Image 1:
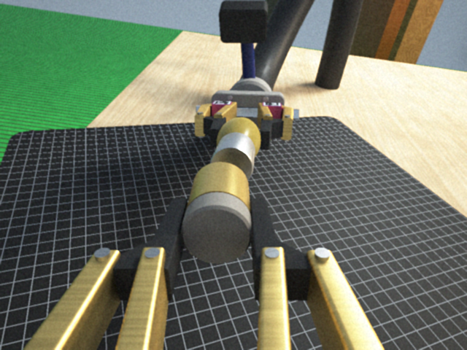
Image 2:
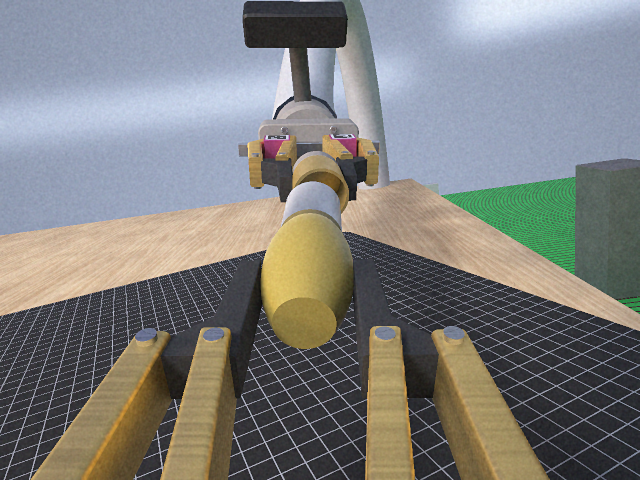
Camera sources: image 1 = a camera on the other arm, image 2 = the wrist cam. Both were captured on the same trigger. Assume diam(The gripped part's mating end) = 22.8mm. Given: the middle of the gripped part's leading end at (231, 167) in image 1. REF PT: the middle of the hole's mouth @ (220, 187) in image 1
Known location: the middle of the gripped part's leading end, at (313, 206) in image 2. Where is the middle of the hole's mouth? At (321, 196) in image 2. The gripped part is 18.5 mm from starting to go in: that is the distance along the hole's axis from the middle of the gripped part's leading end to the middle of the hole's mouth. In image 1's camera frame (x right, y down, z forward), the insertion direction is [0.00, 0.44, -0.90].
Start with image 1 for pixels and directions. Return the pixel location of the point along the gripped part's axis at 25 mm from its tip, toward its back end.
(235, 152)

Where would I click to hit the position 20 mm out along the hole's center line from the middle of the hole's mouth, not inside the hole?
(222, 169)

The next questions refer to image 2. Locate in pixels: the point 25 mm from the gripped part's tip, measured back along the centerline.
(311, 233)

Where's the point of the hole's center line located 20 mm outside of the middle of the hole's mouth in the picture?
(324, 210)

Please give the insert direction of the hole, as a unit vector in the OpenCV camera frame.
[-0.08, -0.40, 0.91]

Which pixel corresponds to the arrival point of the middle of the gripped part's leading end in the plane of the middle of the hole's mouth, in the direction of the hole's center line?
(311, 193)

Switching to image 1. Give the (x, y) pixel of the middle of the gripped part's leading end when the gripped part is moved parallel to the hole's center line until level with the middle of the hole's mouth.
(230, 184)

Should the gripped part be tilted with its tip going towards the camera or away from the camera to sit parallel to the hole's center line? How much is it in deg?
4° away

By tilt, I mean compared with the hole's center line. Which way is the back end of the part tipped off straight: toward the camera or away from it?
The back end is tipped away from the camera.

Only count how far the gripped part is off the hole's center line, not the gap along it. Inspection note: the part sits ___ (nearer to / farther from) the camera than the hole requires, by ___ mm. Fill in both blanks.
Nearer to, 1.9 mm

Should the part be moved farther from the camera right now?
Yes

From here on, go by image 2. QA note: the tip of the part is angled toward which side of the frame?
Right

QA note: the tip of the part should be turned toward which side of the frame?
Left
